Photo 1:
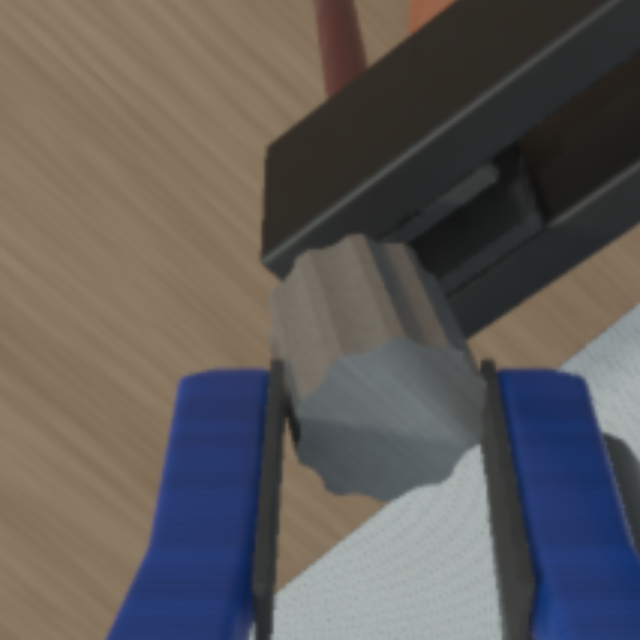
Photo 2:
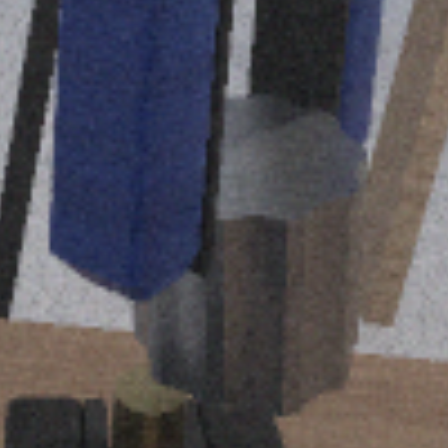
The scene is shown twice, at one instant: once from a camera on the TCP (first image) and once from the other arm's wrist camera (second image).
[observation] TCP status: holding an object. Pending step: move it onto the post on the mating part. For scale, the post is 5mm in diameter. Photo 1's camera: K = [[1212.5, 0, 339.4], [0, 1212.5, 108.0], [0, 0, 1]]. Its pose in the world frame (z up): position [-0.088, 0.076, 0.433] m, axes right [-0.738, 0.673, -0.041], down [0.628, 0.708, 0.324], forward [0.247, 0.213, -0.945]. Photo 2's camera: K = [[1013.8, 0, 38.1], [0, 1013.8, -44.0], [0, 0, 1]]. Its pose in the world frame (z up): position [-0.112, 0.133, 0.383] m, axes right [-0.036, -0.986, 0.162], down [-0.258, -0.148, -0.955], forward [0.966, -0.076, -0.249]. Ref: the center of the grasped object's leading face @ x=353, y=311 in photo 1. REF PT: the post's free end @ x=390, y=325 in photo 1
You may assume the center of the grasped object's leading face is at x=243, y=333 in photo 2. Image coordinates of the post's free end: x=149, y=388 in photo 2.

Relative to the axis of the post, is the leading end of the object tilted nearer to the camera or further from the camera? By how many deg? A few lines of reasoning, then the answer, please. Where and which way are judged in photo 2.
If it were straight, the object would be seen about 55° from end-on
It's seen about 49° from end-on
Its rear end leans 55 - 49 = 6° nearer to the camera, so its leading end points further from the camera
Answer: 6° further

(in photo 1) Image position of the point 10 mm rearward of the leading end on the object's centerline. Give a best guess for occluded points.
x=379, y=385

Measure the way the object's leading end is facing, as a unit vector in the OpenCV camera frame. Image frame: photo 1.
[-0.19, -0.41, 0.89]

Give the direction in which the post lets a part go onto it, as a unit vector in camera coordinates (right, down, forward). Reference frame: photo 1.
[-0.07, -0.43, 0.90]

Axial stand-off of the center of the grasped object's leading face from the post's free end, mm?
4.7 mm

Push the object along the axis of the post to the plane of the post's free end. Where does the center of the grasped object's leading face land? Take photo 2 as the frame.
x=239, y=392

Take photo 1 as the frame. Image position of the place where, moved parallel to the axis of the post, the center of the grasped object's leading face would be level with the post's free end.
x=348, y=280

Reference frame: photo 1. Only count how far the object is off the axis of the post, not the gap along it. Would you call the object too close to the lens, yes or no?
Yes

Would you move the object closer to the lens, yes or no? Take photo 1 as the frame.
No
